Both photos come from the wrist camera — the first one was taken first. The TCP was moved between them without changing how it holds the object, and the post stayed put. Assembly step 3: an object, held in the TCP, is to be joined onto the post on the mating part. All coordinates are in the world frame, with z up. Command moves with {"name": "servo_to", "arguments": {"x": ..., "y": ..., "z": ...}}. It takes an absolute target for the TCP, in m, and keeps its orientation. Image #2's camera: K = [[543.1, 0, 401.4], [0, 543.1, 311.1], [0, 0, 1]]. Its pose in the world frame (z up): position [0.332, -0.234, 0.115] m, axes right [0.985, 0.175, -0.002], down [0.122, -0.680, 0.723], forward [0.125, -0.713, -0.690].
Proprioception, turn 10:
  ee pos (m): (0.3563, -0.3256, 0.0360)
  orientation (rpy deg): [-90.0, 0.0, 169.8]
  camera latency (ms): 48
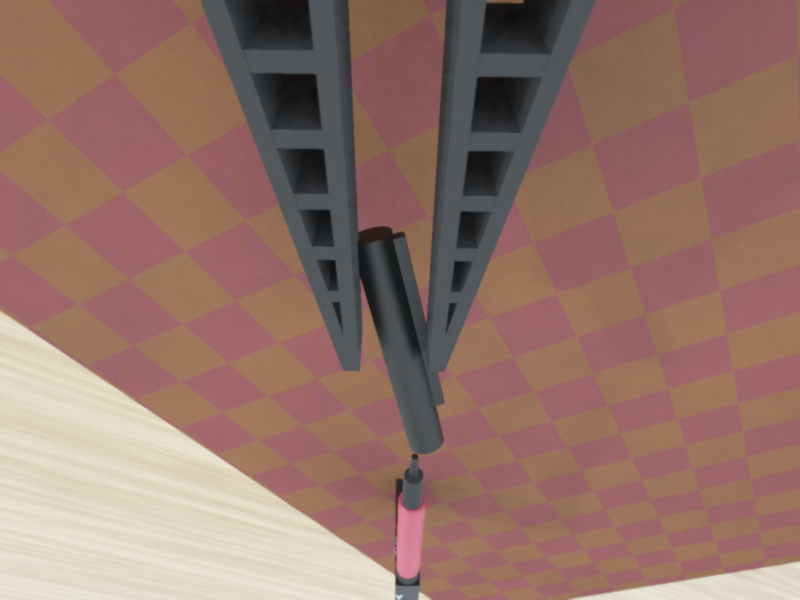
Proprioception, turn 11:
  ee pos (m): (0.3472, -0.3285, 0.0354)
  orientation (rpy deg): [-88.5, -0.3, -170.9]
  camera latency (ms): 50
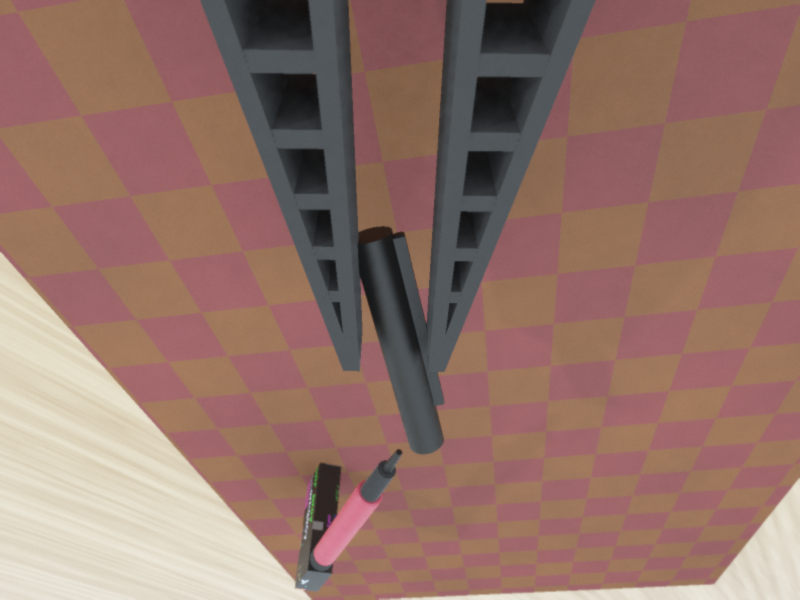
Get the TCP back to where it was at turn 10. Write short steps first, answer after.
Now at (0.3472, -0.3285, 0.0354)
Move by (0.0091, 0.0029, 0.0006)
x: 0.3472 + 0.0091 = 0.3563
y: -0.3285 + 0.0029 = -0.3256
z: 0.0354 + 0.0006 = 0.0360
Answer: {"name": "servo_to", "arguments": {"x": 0.3563, "y": -0.3256, "z": 0.0360}}

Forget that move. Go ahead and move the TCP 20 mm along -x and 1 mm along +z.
{"name": "servo_to", "arguments": {"x": 0.3272, "y": -0.3285, "z": 0.0364}}
